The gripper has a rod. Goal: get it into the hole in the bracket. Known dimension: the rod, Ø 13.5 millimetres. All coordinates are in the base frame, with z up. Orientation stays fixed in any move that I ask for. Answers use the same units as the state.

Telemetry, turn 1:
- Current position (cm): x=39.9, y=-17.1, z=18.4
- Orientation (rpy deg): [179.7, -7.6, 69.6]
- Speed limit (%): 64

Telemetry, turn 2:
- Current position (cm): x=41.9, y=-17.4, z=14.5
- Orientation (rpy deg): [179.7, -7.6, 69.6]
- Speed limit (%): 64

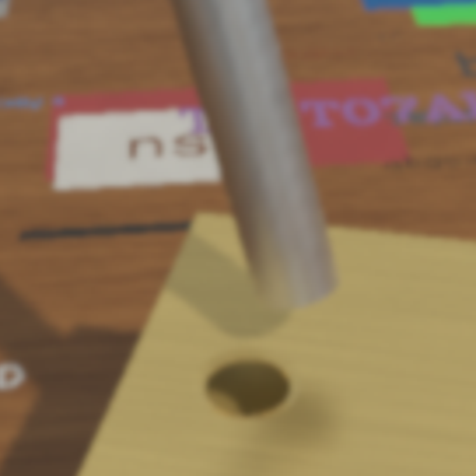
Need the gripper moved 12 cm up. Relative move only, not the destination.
x=0.0, y=0.0, z=12.0

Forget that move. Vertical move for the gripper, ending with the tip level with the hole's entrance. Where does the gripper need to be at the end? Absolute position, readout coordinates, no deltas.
x=41.9, y=-17.4, z=13.2
